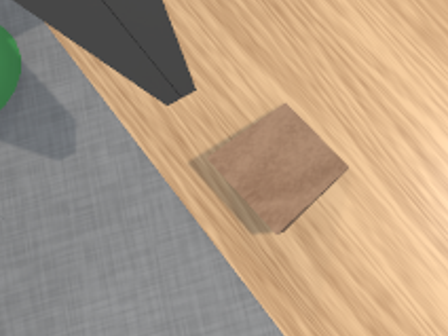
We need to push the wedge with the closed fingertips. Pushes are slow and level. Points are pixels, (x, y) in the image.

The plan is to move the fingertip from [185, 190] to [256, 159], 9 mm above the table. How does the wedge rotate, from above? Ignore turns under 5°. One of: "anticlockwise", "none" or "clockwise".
clockwise
